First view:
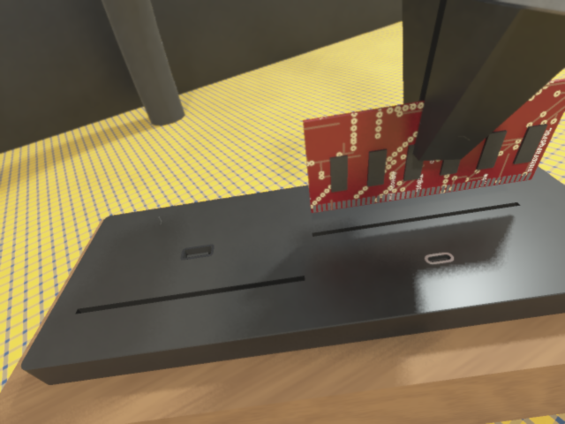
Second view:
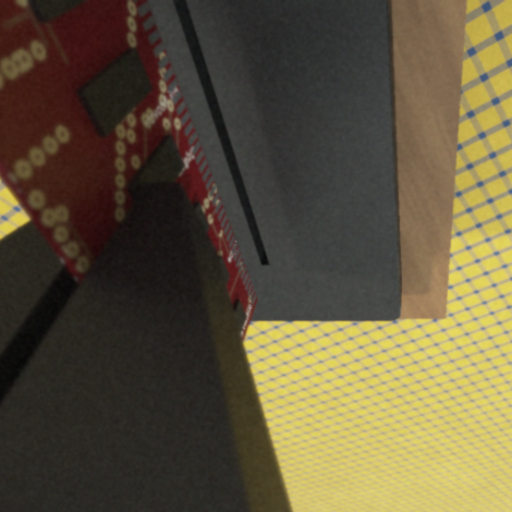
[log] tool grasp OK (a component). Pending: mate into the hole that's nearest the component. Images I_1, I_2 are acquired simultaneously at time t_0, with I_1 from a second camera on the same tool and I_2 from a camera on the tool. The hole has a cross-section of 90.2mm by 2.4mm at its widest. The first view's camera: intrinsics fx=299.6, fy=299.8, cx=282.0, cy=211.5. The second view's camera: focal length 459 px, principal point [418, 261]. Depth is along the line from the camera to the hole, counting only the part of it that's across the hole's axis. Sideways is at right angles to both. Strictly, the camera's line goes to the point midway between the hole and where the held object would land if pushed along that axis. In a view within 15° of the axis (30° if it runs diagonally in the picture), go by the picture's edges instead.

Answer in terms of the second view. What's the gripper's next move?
It's lined up and straight, so slide it straight in.
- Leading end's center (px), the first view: [419, 195]
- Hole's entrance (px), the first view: [414, 219]
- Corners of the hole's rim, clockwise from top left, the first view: [315, 232], [513, 202], [517, 206], [316, 236]
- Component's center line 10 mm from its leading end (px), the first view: [423, 175]
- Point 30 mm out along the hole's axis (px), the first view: [426, 159]
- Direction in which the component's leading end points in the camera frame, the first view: [0.13, 0.76, 0.64]
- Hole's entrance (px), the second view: [217, 116]
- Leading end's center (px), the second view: [198, 147]
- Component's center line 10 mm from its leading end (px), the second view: [179, 176]
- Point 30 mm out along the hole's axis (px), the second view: [161, 199]
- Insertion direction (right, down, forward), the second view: [0.00, -0.70, 0.72]
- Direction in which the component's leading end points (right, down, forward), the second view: [0.00, -0.70, 0.72]
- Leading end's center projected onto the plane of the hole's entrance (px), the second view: [218, 117]
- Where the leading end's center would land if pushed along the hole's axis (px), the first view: [414, 219]
